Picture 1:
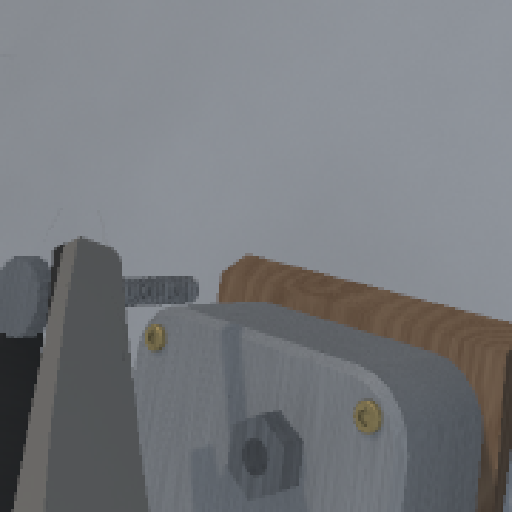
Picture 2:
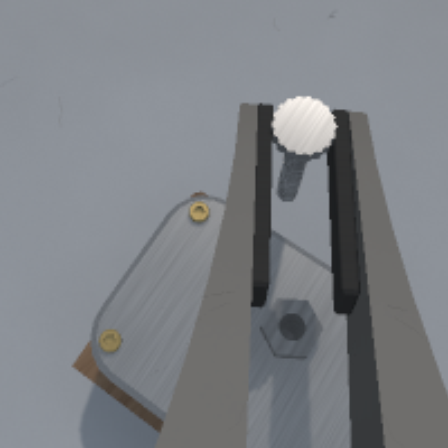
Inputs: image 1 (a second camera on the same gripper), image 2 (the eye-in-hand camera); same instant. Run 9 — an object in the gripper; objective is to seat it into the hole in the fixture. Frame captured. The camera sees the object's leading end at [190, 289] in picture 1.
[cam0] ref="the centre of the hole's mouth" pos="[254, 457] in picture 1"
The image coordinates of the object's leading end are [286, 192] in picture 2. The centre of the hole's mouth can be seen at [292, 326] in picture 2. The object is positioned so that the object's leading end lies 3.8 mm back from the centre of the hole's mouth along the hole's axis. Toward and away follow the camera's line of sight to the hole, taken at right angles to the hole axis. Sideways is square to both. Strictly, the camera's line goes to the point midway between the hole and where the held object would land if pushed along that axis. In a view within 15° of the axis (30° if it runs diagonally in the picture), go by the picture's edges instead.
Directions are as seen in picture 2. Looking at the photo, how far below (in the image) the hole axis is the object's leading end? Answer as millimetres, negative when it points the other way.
-23.8
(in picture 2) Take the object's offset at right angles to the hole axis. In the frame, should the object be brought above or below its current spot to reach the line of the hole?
Below
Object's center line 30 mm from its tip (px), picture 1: [28, 296]
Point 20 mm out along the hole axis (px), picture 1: [152, 483]
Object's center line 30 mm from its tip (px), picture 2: [302, 130]
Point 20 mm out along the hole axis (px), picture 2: [303, 308]
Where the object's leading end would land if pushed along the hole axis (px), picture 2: [285, 198]
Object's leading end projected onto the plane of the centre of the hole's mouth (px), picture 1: [207, 288]
